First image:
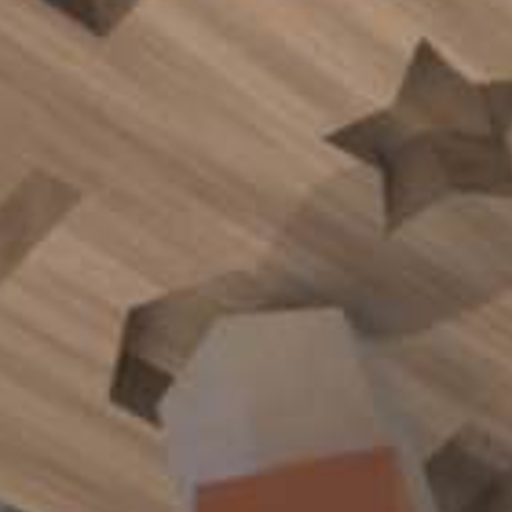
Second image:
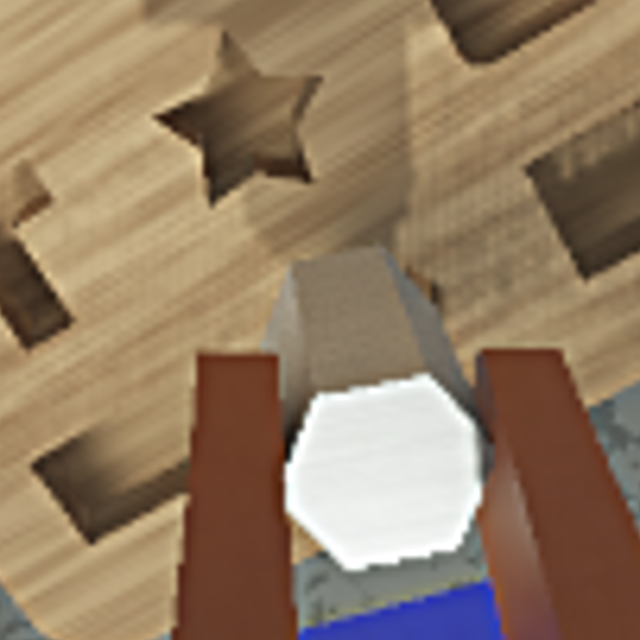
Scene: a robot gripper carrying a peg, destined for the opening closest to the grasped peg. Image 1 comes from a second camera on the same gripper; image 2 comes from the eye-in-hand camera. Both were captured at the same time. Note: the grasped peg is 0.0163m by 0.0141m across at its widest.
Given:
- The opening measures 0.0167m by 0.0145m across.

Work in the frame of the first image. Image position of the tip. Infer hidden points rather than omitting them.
[276, 393]
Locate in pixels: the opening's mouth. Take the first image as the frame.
[215, 360]
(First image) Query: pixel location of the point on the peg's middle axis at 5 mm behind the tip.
[289, 441]
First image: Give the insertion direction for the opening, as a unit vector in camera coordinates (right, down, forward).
[-0.20, -0.56, 0.80]
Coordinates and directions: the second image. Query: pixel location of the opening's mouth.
[368, 330]
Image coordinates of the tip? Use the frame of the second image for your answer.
[348, 326]
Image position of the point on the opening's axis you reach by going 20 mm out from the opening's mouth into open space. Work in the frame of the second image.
[392, 411]
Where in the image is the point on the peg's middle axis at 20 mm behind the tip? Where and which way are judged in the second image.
[371, 413]
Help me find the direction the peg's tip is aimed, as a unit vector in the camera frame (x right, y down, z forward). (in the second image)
[-0.02, -0.44, 0.90]
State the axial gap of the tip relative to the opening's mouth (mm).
9
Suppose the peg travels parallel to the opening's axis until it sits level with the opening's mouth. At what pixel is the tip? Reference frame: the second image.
[339, 294]
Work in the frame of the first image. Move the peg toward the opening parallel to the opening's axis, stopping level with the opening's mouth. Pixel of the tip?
[253, 314]
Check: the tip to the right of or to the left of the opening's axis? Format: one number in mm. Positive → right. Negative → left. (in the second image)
-2
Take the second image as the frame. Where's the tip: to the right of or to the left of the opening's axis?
Left
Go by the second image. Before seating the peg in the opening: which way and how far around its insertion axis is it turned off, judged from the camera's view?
clockwise 19°
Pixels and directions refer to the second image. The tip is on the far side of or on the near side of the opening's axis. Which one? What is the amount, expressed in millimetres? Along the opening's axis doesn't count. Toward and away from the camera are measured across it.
4 mm to the near side
